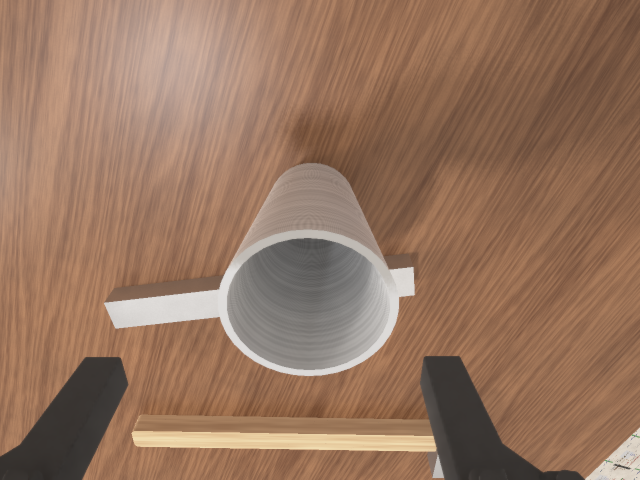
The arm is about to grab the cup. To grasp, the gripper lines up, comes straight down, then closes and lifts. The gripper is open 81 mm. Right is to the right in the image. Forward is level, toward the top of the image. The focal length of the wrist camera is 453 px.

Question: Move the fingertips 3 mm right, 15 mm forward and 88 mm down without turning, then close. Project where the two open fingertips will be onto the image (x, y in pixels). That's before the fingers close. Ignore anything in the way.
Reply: (201, 196) and (391, 195)

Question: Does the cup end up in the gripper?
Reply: No

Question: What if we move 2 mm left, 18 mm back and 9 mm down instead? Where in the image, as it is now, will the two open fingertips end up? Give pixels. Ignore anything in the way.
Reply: (142, 394) and (404, 393)

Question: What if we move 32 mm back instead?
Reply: (146, 448) and (410, 448)
